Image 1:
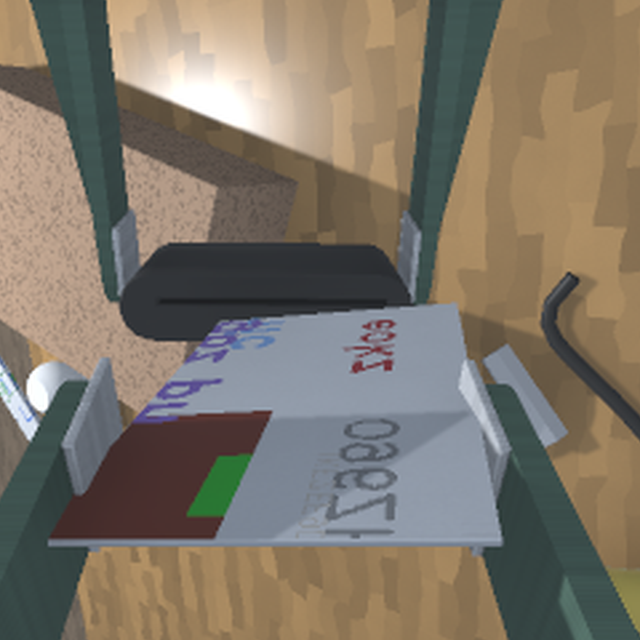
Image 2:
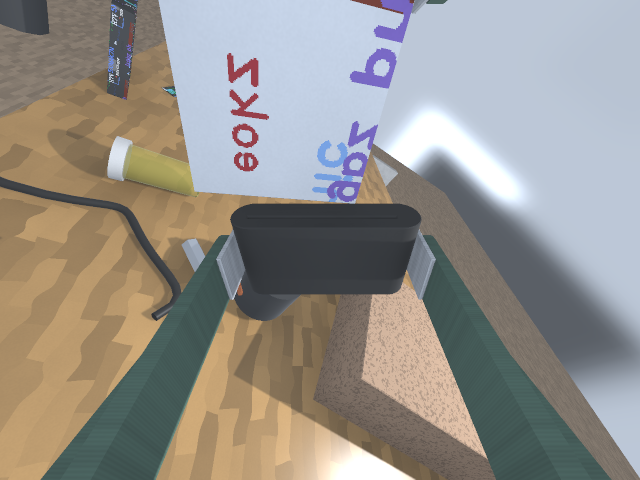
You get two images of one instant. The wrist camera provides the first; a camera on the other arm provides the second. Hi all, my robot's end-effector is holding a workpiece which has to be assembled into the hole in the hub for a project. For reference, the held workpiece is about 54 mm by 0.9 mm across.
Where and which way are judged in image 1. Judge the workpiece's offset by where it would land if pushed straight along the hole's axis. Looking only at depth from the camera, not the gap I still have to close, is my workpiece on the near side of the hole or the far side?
It's on the far side.

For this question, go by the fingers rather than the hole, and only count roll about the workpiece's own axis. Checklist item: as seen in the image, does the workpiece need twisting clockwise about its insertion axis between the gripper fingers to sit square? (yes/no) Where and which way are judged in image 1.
Yes

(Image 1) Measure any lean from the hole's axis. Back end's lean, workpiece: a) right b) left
b

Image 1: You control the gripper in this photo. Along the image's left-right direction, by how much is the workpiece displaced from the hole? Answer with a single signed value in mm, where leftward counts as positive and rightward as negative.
-14.2 mm

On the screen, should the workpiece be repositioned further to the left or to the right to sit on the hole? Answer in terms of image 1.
It should be repositioned further to the left.

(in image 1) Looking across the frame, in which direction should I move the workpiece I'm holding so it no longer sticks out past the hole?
To the left.

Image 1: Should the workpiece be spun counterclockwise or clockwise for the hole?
Clockwise

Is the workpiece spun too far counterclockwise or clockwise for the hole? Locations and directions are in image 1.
Counterclockwise

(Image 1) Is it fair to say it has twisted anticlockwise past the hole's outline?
Yes
